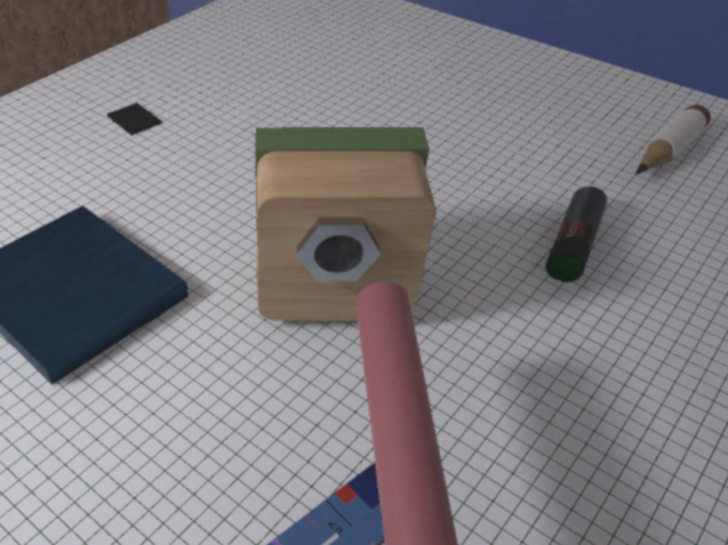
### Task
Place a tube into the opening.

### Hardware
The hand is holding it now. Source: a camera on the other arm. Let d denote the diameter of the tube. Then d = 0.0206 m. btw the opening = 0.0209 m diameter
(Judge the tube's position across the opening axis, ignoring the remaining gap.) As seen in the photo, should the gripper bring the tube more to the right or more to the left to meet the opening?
It should bring it more to the left.
